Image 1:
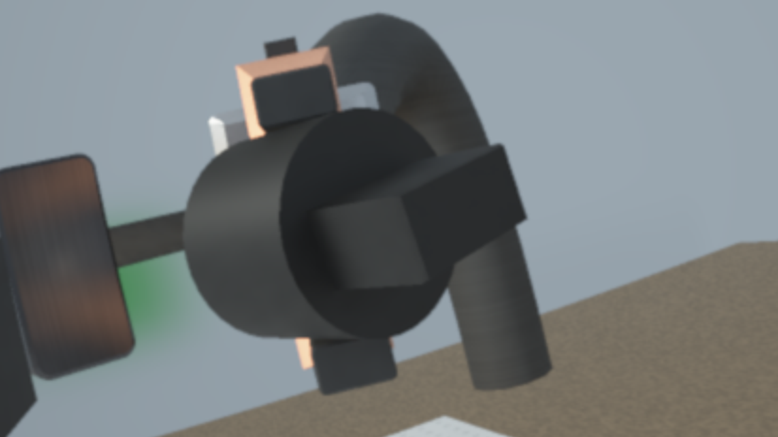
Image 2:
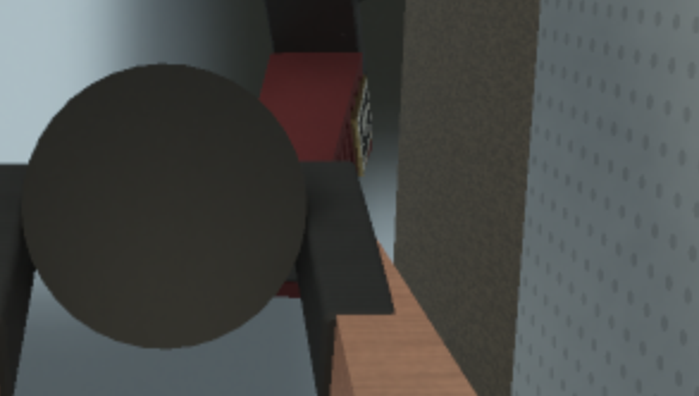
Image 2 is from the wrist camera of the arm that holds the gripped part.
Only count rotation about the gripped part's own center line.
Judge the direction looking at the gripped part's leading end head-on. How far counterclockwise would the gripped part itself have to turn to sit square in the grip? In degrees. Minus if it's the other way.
-9
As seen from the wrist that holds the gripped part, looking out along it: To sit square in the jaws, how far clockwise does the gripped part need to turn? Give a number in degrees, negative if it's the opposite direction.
-9
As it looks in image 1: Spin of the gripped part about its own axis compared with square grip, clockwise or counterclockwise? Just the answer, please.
Counterclockwise
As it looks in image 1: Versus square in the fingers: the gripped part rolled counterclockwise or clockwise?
Counterclockwise
